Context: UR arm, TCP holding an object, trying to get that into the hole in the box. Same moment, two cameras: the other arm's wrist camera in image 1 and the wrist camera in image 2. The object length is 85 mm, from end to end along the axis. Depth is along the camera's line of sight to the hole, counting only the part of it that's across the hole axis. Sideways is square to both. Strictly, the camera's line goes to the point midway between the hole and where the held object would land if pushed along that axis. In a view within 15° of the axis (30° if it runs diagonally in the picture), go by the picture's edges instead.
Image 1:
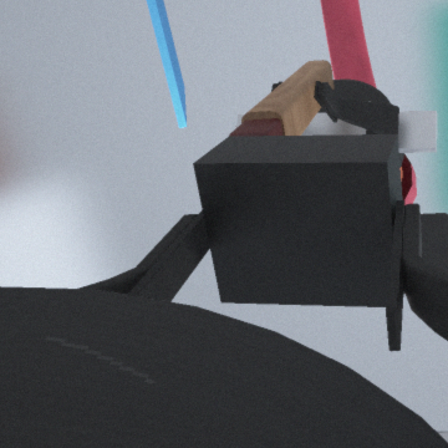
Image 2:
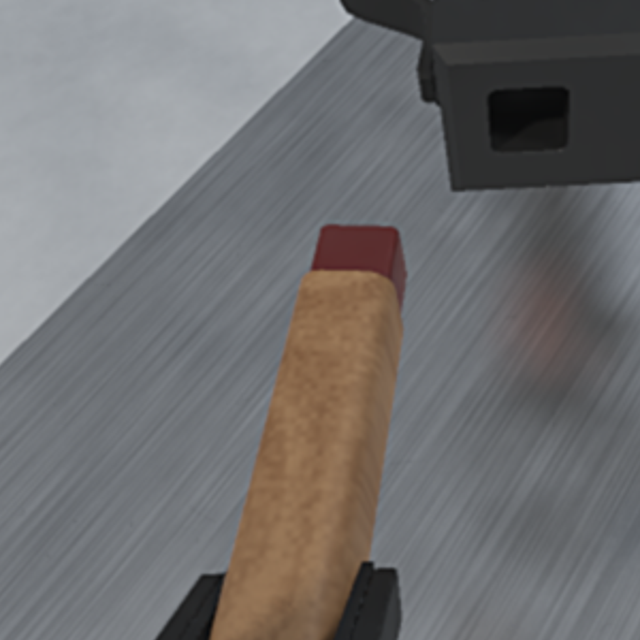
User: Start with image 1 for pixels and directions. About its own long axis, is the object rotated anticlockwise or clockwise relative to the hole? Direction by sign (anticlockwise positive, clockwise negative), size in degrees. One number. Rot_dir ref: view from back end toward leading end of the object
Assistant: -1

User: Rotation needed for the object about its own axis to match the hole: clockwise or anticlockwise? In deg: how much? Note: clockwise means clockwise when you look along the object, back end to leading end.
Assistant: 1° anticlockwise

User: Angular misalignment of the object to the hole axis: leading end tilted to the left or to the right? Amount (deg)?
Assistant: 3° right

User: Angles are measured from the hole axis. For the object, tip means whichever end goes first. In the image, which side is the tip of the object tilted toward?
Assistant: Right

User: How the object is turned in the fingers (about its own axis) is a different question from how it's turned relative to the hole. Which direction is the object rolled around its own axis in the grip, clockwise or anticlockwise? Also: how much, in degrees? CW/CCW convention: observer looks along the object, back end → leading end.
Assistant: 1° clockwise

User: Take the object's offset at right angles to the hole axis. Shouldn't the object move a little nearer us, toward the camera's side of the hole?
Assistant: Yes

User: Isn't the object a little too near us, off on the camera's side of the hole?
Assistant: No

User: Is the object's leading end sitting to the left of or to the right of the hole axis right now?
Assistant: Left

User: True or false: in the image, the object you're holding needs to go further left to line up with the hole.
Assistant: False

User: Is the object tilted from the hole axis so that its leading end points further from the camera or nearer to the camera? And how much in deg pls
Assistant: 3° nearer

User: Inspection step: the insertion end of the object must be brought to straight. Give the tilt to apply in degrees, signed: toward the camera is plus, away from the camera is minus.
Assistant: -3°

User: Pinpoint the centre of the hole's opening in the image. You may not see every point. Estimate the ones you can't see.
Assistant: (307, 202)

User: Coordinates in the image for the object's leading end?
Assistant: (251, 151)

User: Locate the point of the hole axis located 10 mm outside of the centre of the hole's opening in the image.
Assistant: (320, 182)

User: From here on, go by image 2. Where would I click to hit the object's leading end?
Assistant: (365, 250)

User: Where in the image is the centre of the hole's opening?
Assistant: (529, 121)

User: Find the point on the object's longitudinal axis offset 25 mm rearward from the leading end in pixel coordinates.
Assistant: (338, 386)

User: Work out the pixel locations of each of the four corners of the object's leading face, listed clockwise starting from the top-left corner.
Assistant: (321, 224), (397, 226), (406, 274), (336, 272)

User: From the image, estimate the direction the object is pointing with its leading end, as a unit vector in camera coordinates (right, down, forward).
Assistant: [0.06, -0.83, 0.55]

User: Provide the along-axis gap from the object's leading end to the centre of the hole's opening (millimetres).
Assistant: 26.7

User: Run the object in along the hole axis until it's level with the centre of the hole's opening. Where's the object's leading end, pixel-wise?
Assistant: (376, 136)

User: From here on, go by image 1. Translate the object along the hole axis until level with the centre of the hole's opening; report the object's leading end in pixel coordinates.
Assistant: (200, 197)
